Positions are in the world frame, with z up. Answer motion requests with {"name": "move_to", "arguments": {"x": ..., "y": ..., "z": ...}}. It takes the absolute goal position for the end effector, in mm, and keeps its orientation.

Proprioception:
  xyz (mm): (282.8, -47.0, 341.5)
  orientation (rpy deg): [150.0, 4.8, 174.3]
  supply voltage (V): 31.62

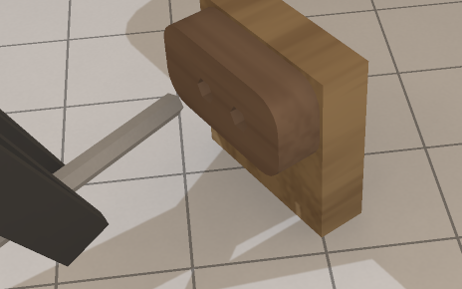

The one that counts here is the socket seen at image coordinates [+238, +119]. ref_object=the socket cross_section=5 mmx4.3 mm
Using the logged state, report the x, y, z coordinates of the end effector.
(282.8, -47.0, 341.5)

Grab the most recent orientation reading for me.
[150.0, 4.8, 174.3]
